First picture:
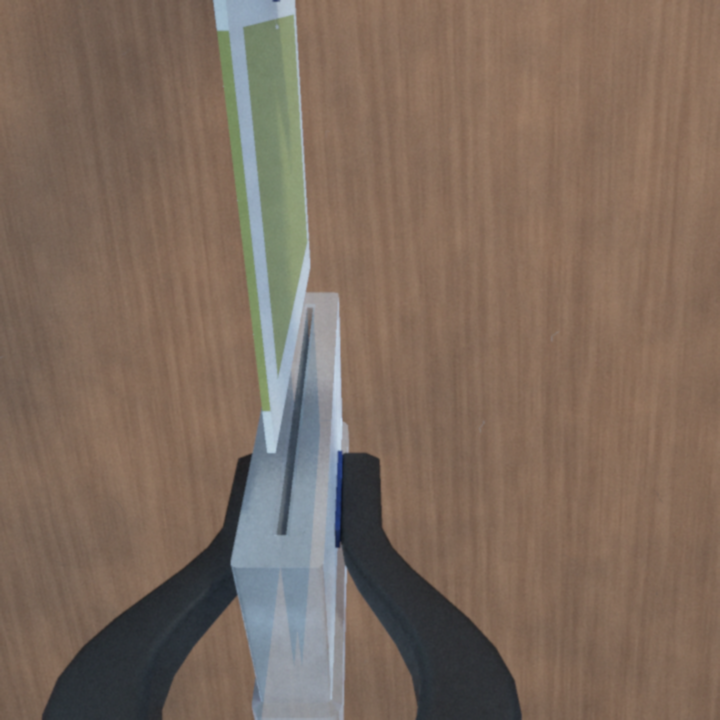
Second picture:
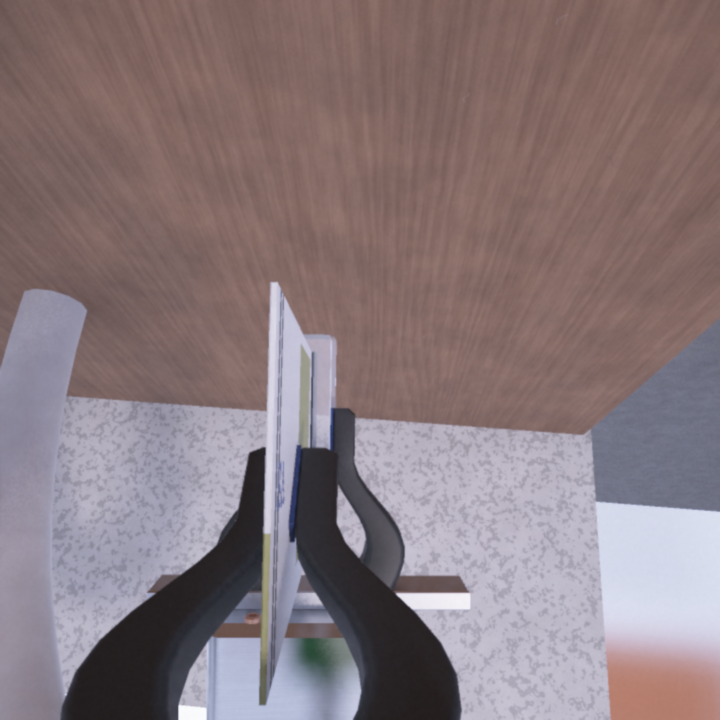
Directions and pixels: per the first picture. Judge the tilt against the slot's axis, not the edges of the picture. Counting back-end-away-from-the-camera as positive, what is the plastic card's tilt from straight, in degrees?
5 degrees
